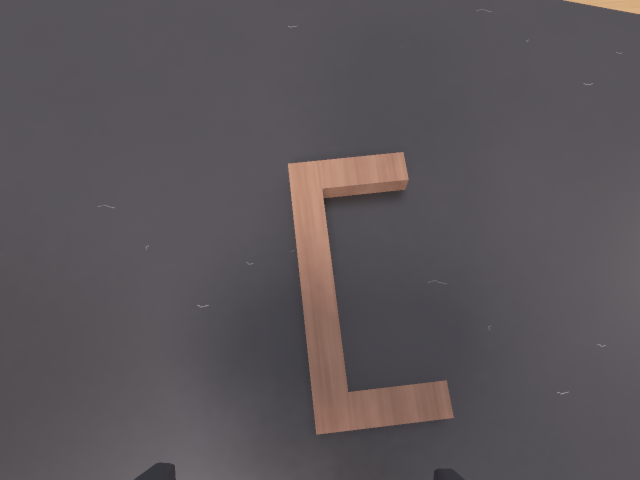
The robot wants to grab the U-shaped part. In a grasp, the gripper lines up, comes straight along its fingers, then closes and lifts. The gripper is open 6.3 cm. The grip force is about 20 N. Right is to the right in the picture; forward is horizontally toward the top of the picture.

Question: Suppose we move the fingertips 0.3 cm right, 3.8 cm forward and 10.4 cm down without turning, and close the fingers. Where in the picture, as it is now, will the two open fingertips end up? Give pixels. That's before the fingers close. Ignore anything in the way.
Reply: [249, 364] and [388, 366]

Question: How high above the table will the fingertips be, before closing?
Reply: -1.4 cm

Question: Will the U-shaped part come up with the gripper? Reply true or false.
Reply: false
